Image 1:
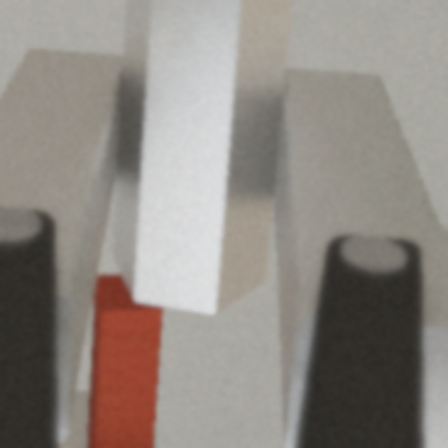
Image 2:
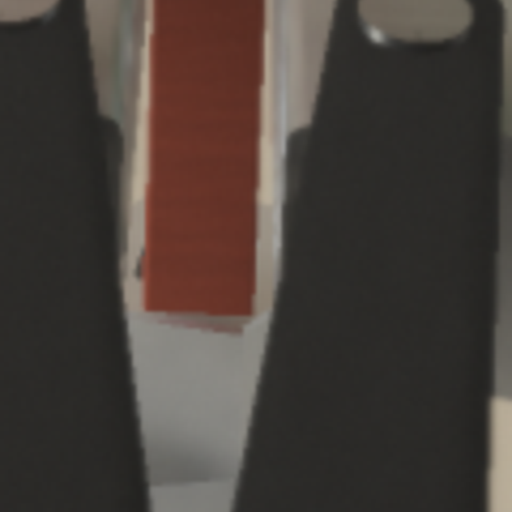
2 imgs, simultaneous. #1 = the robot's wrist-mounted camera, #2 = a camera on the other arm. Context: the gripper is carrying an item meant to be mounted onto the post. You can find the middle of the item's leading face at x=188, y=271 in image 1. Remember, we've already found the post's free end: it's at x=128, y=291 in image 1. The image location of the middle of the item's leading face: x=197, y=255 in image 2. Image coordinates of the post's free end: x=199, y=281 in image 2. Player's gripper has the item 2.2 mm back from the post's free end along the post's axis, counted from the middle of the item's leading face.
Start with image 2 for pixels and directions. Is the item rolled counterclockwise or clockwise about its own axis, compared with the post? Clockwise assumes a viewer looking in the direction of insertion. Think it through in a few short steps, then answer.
Across its leading end, its midline runs from x=79, y=238 to x=318, y=272
Matched to the post, that would run from x=76, y=248 to x=319, y=261
So it's rolled about 9° counterclockwise
So: Counterclockwise

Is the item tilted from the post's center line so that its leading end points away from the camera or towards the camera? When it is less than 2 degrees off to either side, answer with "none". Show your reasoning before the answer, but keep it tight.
Leading end at x=197, y=255
10 mm back along its center line: x=192, y=400
If it were straight, that would be at x=192, y=400
The difference has a component of 0.0 px away from the camera
At about 10.41 px/mm, that's 0.0 / 10.41 = 0.0 mm
Its rear end leans asin(0.0 / 10) = 0° that way
So: none

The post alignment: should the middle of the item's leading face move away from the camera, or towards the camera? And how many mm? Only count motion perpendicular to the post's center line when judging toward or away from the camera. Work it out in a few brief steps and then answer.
Image 2: leading end at x=197, y=255, post at x=199, y=281
Image 1: leading end at x=188, y=271, post at x=128, y=291
Let g be the gap along the axis, d the offset away from image 2's camera, and s the offset to the right in image 2
s ≈ -0.2 mm
In image 2 it looks -1.5 mm out along the axis: 0.83 g - 0.55 d = -1.5
In image 1 it looks 5.9 mm across the axis (right is positive): 0.99 d - 0.16 s = 5.9
Solving: g = 2.1 mm, d = 5.9 mm
So: 5.9 mm towards
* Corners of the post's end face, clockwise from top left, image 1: x=93, y=274, x=155, y=272, x=164, y=308, x=100, y=311
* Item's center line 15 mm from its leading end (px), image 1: x=197, y=139
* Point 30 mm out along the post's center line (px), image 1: x=144, y=17
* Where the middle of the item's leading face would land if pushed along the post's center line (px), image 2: x=198, y=223
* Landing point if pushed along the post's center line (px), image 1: x=186, y=289
